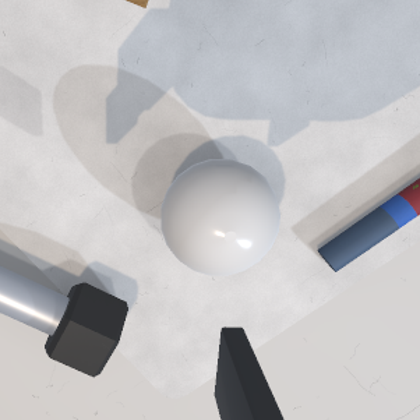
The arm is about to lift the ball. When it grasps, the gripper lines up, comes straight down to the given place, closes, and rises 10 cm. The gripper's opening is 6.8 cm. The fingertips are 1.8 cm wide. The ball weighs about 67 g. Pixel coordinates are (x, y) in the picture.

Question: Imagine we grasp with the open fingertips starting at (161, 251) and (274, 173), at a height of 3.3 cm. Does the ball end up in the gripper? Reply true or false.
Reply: true
